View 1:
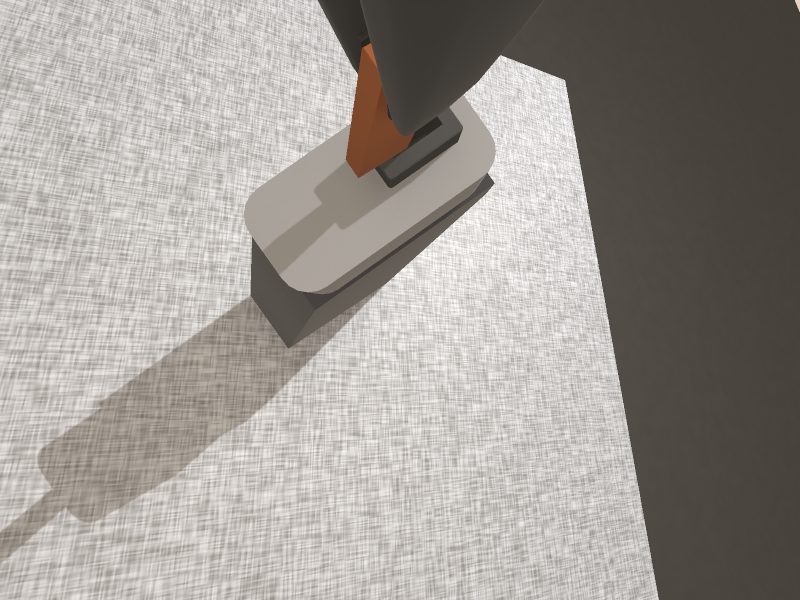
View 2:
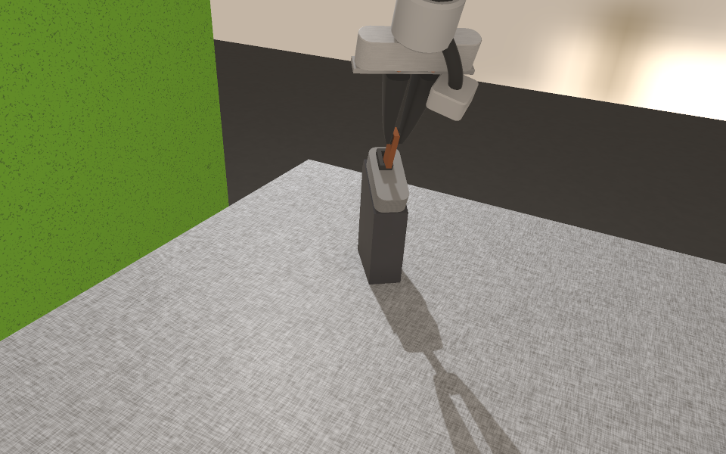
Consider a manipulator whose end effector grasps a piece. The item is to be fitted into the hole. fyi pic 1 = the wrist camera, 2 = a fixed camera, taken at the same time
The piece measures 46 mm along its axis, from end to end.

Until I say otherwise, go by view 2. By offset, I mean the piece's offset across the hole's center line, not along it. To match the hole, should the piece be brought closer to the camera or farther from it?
Farther

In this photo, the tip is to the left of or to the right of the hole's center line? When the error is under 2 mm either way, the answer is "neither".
right

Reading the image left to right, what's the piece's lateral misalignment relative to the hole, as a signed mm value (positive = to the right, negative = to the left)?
+4.5 mm

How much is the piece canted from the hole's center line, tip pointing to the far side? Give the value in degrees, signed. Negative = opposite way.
-11

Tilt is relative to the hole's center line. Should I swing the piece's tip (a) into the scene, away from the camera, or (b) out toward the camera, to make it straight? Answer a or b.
a

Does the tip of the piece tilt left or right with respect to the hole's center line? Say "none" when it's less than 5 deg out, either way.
none
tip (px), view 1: [376, 154]
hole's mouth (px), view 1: [411, 132]
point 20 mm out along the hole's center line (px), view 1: [415, 95]
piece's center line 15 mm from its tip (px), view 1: [385, 128]
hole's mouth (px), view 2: [385, 156]
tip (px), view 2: [387, 163]
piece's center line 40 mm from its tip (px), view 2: [394, 135]
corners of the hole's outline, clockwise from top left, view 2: [381, 151], [386, 151], [389, 162], [383, 162]
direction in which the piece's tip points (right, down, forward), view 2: [-0.17, 0.70, 0.69]
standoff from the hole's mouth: 2.0 mm
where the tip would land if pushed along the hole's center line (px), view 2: [386, 164]
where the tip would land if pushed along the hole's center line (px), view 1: [377, 156]
